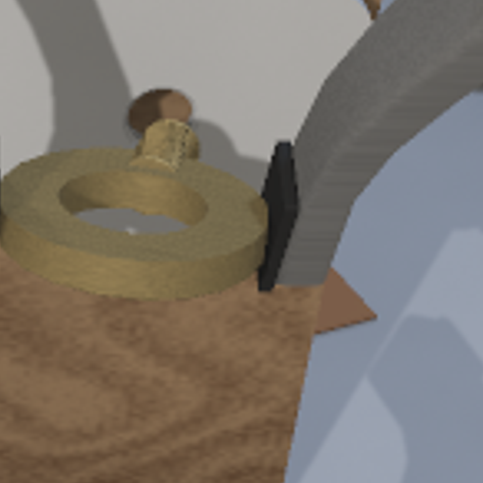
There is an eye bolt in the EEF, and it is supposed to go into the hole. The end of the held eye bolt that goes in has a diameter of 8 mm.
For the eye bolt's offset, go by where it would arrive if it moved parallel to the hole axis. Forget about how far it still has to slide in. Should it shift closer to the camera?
No
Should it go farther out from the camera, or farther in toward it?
Farther out from the camera, 2 mm.
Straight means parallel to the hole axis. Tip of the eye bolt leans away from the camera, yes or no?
Yes
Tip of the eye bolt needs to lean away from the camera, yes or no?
No
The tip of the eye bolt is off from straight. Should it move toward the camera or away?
toward
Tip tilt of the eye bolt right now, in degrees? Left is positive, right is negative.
-15°
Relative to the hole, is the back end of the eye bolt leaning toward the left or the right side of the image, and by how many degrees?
Toward the left side, 15 degrees
